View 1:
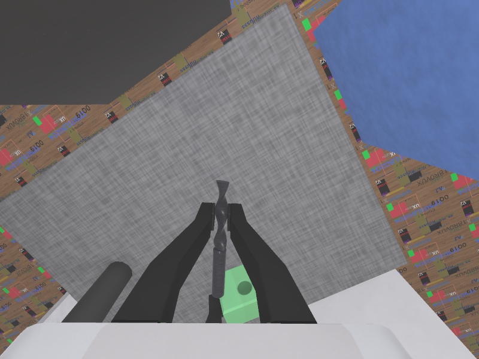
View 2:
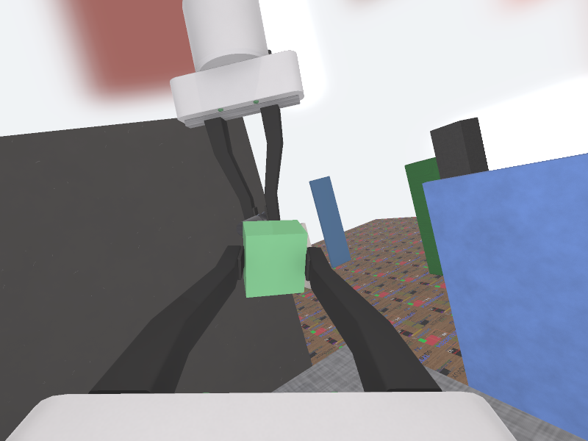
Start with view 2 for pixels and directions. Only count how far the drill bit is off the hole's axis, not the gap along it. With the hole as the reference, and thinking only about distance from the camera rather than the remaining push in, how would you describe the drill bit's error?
Closer to the camera than the target
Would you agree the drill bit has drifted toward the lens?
Yes
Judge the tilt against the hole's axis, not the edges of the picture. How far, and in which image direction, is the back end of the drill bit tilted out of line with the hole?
13° to the right
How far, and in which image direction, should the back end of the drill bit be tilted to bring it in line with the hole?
13° to the left
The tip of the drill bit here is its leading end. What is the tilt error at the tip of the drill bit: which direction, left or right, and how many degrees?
Left, 13°
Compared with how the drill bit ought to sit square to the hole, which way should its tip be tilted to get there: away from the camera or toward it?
Away from the camera
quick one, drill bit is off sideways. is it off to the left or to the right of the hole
to the left
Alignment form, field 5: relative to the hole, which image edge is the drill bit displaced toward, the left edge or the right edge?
Left edge
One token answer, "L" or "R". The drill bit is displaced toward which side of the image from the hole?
L
